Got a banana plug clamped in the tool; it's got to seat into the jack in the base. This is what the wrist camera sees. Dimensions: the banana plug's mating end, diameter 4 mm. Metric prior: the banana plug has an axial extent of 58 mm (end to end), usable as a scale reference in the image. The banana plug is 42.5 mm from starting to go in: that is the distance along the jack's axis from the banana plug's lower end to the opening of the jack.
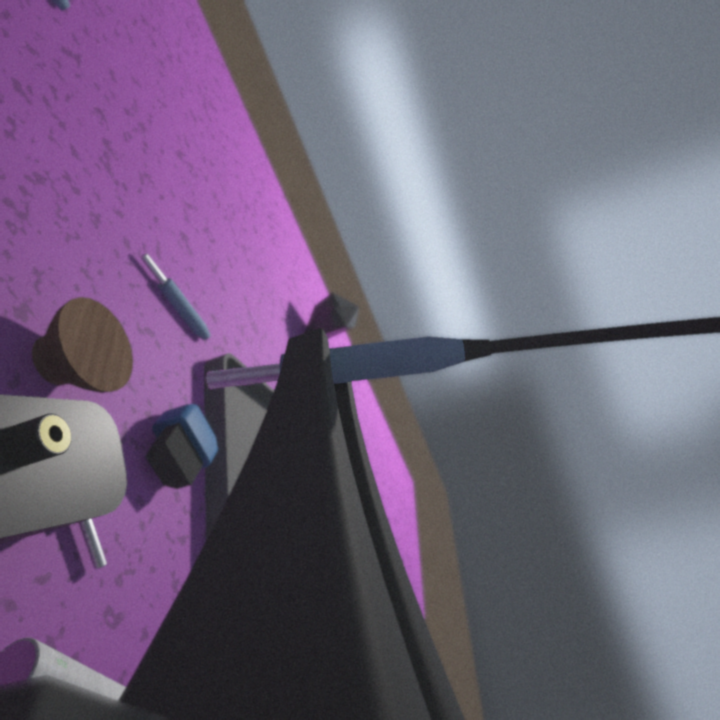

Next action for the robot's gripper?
Swing the banana plug's rear end 11 degrees toward the top of the picture and 7 degrees toward the viewer, pivoting on its tip. Move the banana plug 0.6 mm toward the bottom of the picture and 0.7 mm toward the viewer. Then push it straight in.

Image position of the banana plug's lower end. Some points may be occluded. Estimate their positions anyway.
[207, 380]

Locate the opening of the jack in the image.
[55, 433]

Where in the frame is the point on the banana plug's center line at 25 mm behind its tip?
[314, 367]

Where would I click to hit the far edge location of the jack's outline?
[62, 431]

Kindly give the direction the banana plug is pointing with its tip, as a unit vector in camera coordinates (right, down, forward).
[-0.99, 0.12, 0.08]

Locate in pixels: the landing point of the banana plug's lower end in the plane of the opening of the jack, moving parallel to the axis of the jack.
[56, 430]
